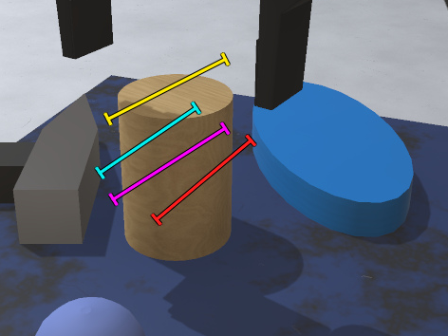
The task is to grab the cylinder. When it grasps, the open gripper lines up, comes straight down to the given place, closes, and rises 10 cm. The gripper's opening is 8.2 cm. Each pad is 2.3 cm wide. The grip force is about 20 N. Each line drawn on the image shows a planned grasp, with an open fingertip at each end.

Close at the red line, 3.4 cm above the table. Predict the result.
It's held firmly, and lifts cleanly.
